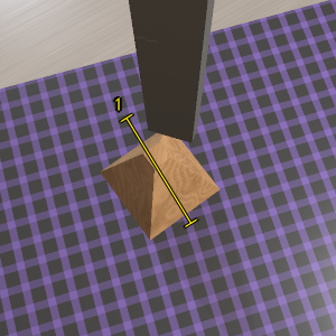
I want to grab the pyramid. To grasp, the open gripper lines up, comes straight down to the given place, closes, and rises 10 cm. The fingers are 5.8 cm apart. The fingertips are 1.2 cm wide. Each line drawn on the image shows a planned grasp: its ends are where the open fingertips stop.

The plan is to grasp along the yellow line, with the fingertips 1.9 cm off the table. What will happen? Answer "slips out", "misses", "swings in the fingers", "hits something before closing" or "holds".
holds
